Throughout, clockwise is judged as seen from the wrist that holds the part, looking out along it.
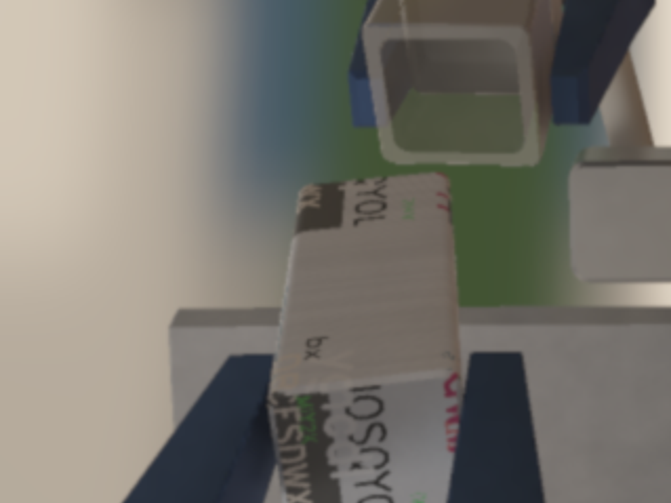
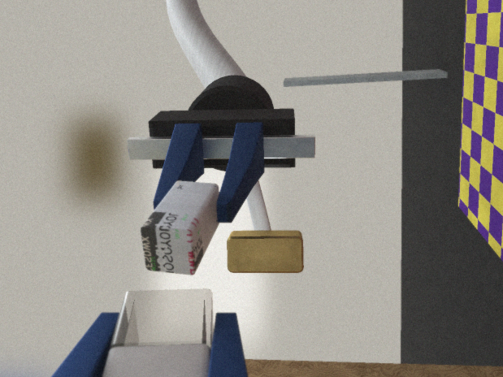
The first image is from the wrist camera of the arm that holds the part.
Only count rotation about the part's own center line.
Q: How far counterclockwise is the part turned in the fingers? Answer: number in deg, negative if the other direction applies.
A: 0.6
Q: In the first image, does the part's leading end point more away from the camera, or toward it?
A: Away
